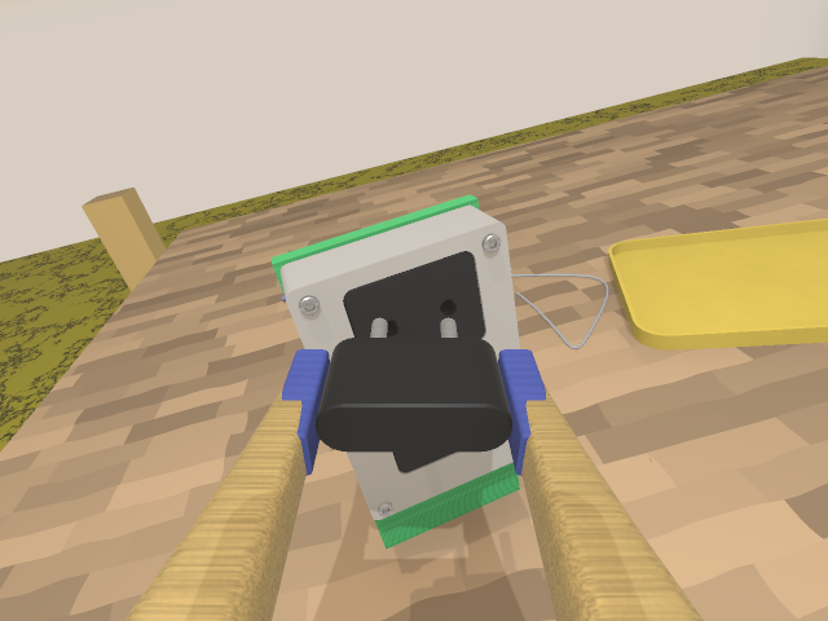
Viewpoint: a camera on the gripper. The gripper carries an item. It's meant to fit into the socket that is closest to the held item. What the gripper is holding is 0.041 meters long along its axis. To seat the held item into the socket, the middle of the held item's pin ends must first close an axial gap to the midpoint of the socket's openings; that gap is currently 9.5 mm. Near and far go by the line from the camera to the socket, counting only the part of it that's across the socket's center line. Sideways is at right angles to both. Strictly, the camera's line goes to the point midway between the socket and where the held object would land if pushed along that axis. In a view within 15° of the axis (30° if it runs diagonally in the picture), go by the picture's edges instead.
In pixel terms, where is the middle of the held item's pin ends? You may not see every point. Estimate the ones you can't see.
[414, 323]
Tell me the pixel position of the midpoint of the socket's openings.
[419, 318]
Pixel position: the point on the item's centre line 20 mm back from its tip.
[414, 367]
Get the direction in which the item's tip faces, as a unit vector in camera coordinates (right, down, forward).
[0.00, -0.52, 0.86]
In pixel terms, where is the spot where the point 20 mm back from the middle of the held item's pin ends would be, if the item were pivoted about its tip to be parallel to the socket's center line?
[439, 360]
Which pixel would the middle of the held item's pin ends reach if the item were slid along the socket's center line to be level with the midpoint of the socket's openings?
[403, 309]
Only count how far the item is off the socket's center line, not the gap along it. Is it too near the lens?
Yes
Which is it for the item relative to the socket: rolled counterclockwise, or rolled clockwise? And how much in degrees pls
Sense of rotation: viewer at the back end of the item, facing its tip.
12 deg clockwise
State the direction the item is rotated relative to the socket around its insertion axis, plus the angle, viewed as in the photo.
clockwise, 12°
